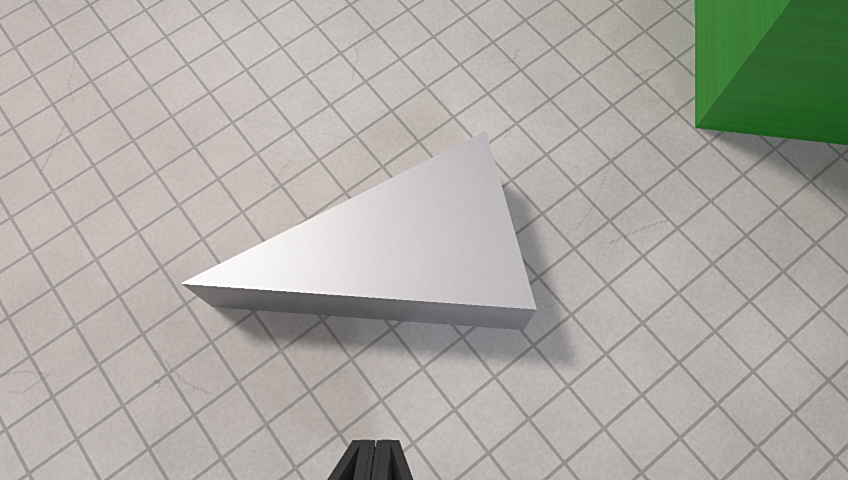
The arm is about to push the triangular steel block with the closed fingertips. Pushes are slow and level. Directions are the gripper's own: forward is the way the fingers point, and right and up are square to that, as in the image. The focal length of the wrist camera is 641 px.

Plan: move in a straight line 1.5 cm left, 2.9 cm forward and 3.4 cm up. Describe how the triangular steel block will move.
It slides, and turns clockwise by about 35° (seen from above).
